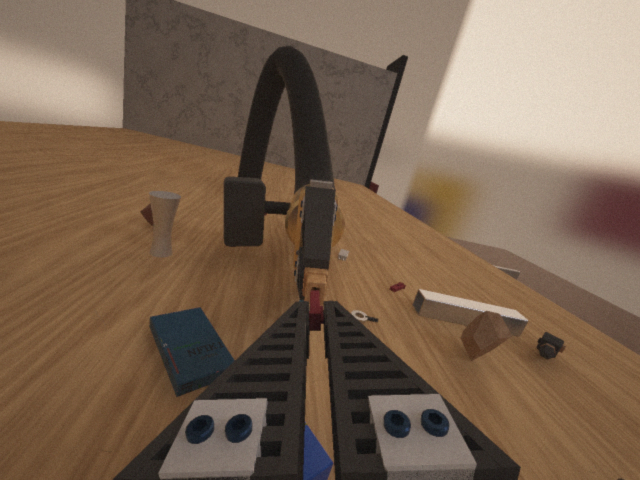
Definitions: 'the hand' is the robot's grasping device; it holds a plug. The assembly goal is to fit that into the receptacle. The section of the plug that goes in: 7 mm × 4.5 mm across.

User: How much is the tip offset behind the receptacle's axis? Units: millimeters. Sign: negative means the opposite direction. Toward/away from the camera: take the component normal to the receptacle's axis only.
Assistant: -2.3
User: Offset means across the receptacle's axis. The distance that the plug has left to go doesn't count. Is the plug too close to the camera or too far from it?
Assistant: Too close
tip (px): (314,296)
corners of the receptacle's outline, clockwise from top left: (311,286), (320,287), (319,300), (310,299)
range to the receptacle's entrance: 15.3 cm
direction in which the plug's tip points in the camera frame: [-0.02, -0.27, 0.96]
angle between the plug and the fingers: 0 degrees
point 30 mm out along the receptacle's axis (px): (315,325)
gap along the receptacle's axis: 7.8 mm
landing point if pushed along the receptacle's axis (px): (314,289)
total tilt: 0 degrees
